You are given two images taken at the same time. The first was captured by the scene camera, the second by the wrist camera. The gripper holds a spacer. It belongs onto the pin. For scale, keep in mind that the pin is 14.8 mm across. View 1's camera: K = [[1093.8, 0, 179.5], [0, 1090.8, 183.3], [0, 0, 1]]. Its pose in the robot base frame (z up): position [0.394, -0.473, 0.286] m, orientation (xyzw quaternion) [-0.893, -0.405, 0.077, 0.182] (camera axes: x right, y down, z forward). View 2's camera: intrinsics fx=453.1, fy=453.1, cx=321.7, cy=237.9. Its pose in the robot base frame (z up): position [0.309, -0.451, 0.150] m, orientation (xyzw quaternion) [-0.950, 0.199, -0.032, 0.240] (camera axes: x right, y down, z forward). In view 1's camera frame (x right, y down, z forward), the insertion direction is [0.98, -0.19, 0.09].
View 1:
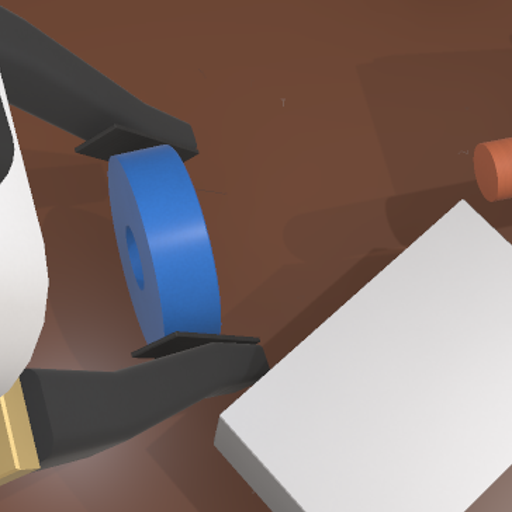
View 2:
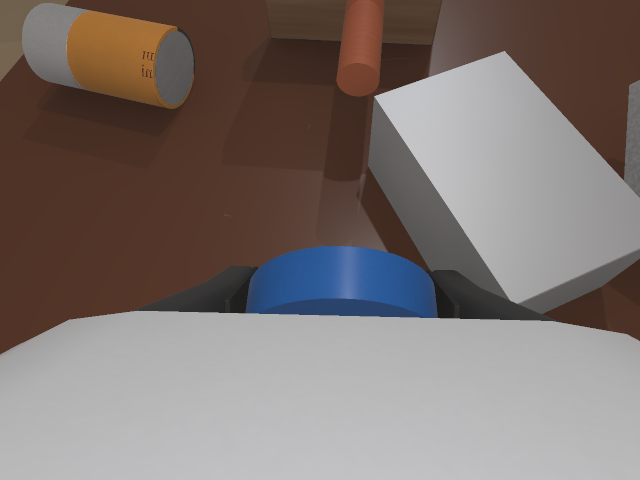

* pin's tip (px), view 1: [485, 172]
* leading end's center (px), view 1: [188, 245]
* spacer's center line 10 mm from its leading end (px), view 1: [149, 254]
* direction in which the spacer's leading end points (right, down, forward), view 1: [0.96, -0.22, 0.20]
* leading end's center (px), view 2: [341, 293]
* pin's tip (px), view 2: [357, 80]
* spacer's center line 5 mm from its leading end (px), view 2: [340, 310]
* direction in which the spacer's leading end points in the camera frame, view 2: [0.04, -0.84, 0.55]
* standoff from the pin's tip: 75.6 mm
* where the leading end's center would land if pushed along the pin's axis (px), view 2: [359, 97]
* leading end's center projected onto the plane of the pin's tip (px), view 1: [478, 188]
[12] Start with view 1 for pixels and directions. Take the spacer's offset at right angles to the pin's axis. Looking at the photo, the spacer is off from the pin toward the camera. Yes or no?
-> No
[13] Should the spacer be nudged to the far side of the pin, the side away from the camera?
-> No
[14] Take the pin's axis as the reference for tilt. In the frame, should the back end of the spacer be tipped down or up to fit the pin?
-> up
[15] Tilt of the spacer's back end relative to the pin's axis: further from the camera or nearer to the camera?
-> nearer
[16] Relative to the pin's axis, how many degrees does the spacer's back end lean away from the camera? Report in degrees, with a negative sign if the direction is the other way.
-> -6
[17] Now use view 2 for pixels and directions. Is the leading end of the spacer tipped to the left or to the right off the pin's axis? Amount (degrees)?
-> 4 degrees left
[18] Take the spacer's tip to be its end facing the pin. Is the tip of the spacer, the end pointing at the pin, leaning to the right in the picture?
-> No
